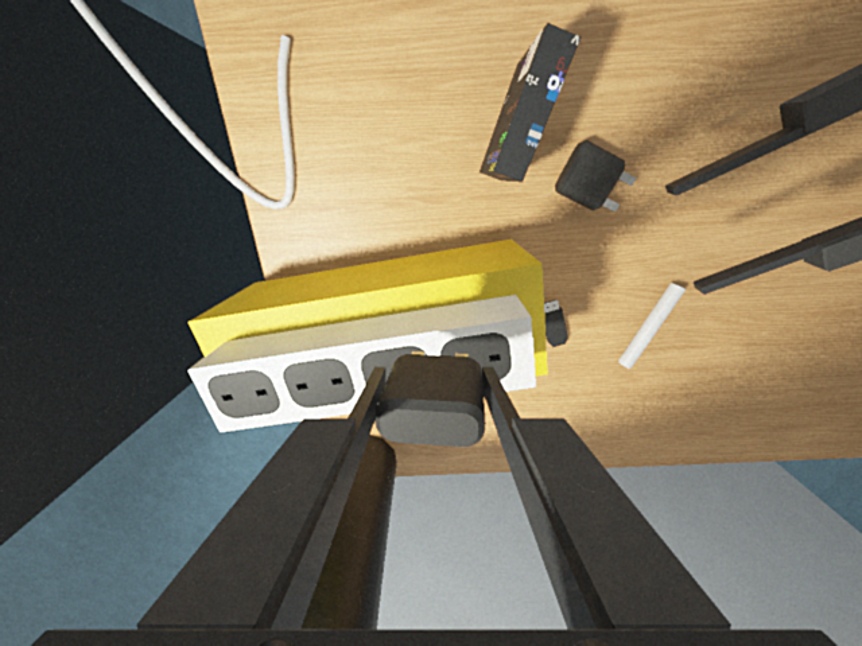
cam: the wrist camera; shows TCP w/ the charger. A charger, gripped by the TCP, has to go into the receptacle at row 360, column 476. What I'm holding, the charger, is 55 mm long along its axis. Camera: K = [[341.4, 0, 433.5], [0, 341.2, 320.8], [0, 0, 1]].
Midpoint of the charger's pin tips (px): (440, 355)
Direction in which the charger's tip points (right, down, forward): [0.09, -0.39, 0.92]
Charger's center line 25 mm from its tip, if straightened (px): (440, 382)
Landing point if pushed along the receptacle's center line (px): (439, 337)
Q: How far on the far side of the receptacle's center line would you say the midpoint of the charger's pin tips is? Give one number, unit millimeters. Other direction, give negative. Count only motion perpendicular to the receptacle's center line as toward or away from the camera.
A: -17.9
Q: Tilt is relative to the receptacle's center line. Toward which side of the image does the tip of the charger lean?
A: Right
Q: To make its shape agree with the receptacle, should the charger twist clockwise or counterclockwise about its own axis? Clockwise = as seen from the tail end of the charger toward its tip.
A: Counterclockwise
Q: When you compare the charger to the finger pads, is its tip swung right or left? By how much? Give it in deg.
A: 5.3° right
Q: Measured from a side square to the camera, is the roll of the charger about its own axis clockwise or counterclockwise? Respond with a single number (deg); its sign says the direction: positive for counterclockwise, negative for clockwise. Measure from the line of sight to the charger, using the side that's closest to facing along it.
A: +7.5
